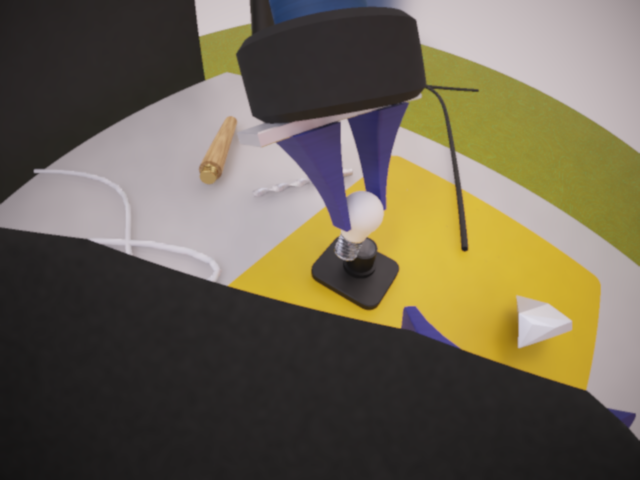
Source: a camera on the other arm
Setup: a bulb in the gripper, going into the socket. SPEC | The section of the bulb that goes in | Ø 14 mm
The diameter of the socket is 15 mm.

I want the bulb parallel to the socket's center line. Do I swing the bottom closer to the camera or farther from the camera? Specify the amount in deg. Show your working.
If it were straight, the bulb would be seen about 38° from end-on
It's seen about 56° from end-on
Its top leans 56 - 38 = 18° farther from the camera, so its bottom points closer to the camera
=> Farther, 18°
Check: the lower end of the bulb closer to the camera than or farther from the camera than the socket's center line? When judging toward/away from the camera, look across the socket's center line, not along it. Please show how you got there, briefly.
Bottom at x=345, y=253, socket at x=363, y=247
Gap along the axis ≈ 3.5 mm
Pushed straight in, it lands at x=344, y=257
Its miss has a component of 13.3 px closer to the camera
Scale that way ≈ 1.26 px/mm
Offset = 13.3 / 1.26 = 10.6 mm
=> Closer
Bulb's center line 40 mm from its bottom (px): x=368, y=195
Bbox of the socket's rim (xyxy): [351, 238, 375, 256]
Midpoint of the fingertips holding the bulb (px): x=360, y=218
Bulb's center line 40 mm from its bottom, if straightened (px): x=352, y=204
